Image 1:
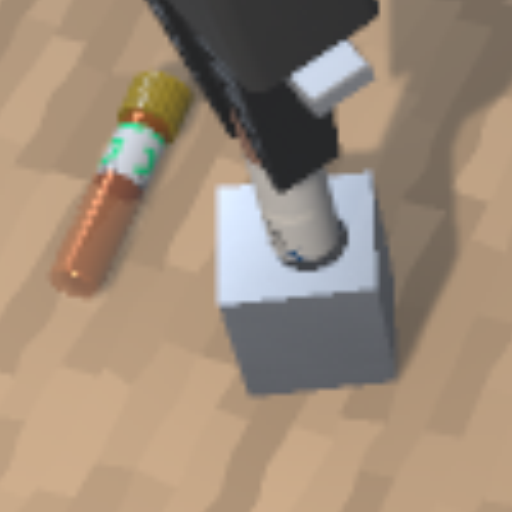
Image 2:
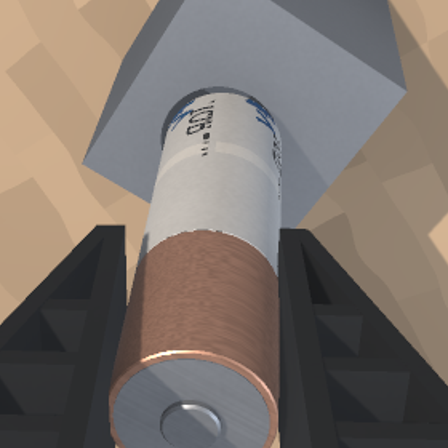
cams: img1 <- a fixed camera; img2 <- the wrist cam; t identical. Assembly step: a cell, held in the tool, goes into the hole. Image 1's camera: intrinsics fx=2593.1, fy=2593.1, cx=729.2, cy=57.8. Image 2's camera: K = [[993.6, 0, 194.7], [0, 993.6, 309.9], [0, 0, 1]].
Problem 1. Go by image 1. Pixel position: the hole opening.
(311, 239)

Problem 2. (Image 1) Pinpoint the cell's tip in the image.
(304, 232)

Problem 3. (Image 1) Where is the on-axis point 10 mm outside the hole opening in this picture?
(305, 218)

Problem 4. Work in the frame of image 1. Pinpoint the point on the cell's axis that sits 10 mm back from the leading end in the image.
(298, 210)

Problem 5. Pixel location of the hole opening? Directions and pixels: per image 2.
(219, 142)

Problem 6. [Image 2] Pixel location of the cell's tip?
(223, 146)

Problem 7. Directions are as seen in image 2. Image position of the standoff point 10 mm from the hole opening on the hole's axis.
(215, 171)

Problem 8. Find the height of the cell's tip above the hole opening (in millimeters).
3.2

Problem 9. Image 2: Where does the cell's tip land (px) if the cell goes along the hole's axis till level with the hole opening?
(224, 137)

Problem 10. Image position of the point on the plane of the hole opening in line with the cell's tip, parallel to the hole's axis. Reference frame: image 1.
(306, 239)

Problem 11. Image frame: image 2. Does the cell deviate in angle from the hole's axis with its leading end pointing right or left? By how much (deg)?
1° left

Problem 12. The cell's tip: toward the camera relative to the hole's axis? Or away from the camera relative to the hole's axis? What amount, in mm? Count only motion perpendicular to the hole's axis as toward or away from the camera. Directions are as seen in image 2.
1.0 mm toward

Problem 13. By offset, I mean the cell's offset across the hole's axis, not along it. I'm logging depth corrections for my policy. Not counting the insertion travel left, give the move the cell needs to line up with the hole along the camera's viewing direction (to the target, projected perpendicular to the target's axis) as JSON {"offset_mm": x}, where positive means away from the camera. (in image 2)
{"offset_mm": 1.0}

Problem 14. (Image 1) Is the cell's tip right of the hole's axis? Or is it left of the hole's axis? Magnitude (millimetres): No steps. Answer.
1.2 mm left
